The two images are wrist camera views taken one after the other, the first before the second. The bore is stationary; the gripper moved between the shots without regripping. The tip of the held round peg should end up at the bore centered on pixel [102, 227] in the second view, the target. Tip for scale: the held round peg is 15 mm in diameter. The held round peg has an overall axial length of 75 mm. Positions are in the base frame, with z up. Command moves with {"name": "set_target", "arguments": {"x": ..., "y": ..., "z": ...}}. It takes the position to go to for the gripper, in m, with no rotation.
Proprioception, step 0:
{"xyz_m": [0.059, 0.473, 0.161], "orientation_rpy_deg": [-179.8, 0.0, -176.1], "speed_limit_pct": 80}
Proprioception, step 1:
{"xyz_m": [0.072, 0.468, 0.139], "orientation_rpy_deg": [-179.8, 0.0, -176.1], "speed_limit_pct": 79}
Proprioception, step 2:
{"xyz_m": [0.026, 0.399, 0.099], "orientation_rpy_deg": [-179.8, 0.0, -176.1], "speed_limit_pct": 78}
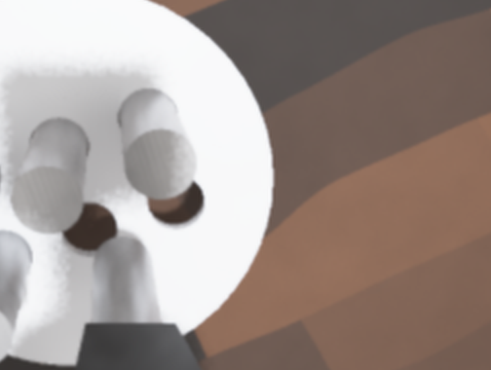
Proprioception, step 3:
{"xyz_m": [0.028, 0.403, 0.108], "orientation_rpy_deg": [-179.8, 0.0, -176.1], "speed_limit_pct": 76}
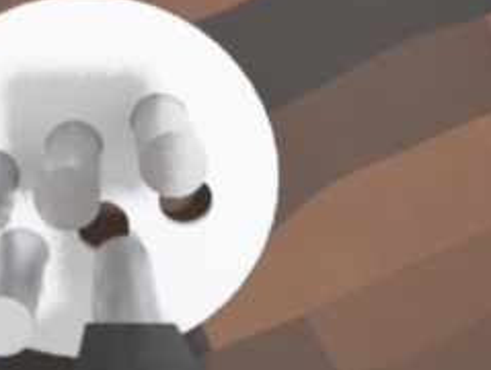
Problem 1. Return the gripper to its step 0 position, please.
{"name": "set_target", "arguments": {"x": 0.059, "y": 0.473, "z": 0.161}}
